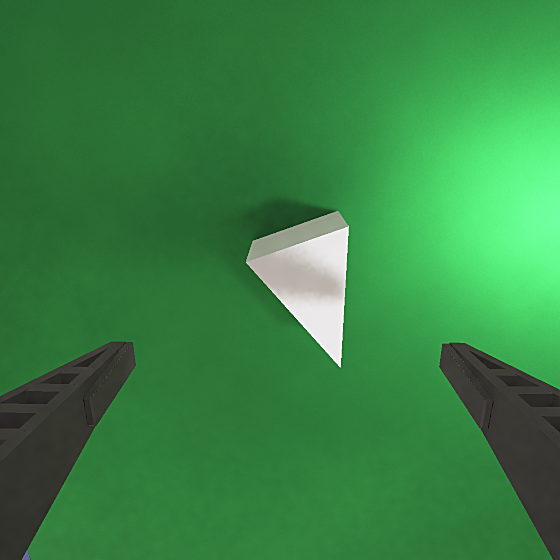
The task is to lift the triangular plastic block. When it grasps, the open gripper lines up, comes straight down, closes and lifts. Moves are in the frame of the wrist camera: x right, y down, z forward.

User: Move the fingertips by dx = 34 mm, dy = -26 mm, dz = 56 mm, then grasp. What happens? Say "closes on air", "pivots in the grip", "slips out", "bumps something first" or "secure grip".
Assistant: secure grip

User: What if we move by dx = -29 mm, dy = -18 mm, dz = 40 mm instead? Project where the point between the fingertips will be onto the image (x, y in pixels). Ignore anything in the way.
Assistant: [213, 292]

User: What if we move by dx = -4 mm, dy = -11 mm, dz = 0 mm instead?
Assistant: [272, 318]
